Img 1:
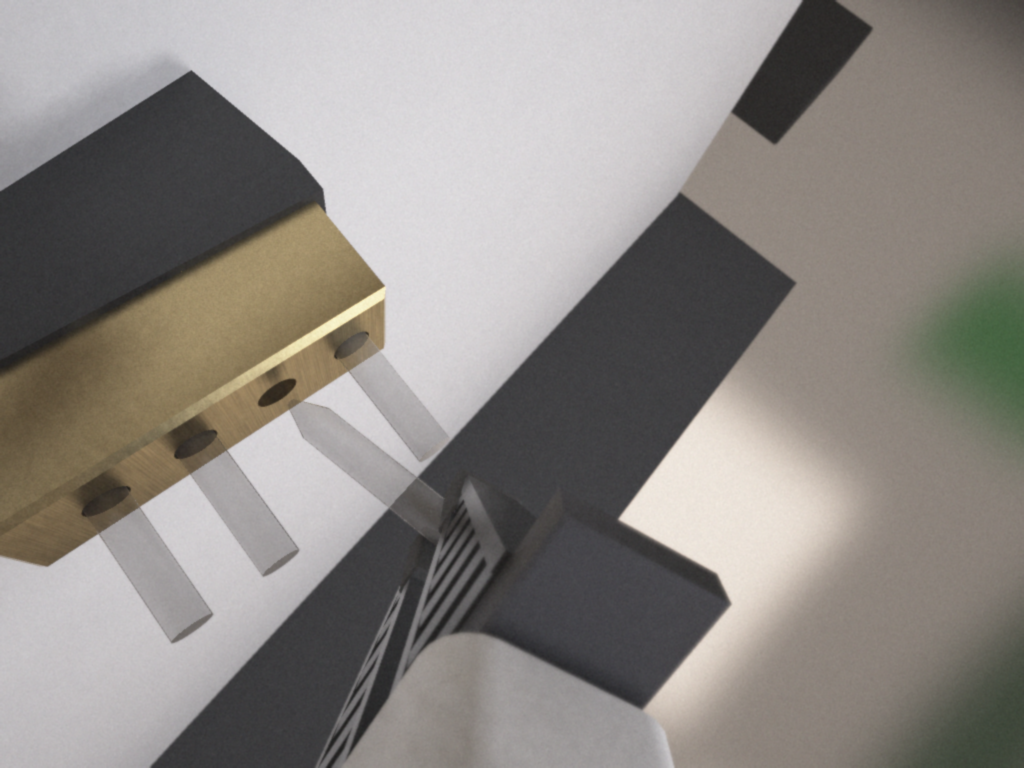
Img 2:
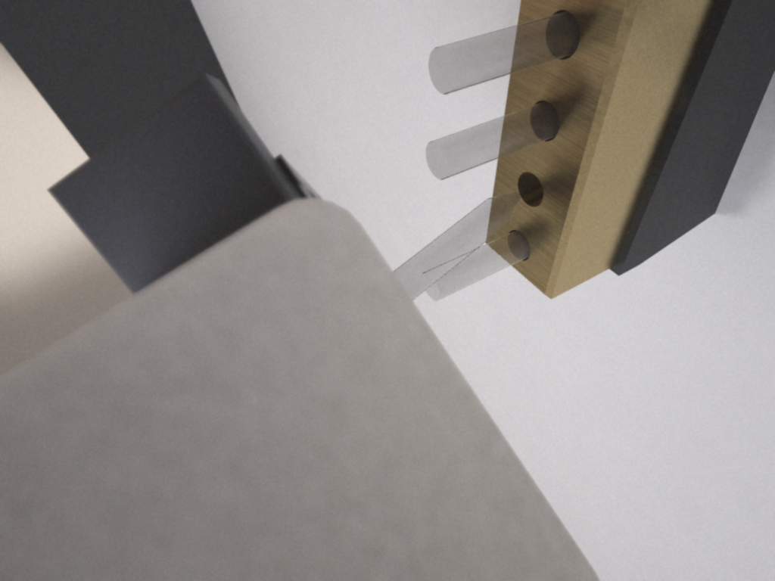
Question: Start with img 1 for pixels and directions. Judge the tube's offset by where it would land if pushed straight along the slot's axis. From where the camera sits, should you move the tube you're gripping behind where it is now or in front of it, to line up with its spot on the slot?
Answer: In front

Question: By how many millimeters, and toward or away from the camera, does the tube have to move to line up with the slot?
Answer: 1 mm toward the camera.

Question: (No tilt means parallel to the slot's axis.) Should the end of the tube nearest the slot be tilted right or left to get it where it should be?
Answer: right

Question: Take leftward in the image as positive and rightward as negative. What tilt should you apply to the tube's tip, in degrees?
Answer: -13°

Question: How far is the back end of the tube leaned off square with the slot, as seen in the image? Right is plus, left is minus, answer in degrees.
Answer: 13°

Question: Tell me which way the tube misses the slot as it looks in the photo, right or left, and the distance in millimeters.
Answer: Right, 1 millimeter

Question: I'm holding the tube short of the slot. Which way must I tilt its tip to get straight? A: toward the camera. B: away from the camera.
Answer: A

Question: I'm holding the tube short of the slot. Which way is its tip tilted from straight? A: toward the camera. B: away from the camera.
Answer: B
